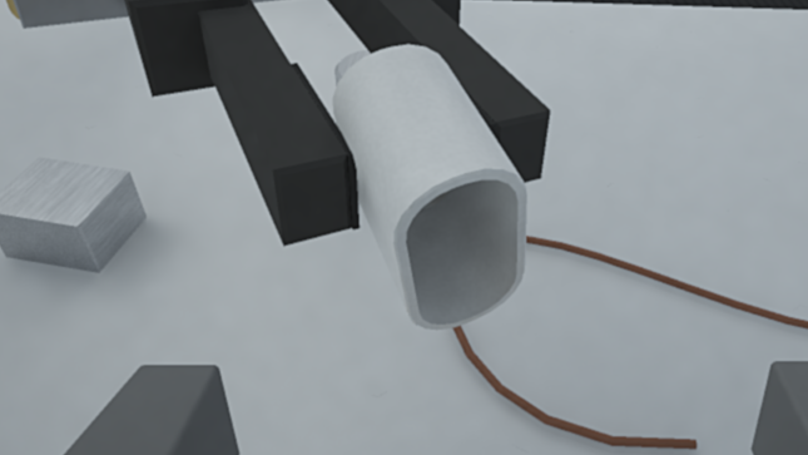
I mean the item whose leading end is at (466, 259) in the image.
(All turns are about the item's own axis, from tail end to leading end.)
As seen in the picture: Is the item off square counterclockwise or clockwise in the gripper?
Counterclockwise
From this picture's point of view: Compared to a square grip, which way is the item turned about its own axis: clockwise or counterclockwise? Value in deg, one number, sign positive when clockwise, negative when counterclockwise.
-10.2
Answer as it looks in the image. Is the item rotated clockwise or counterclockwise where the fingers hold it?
Counterclockwise
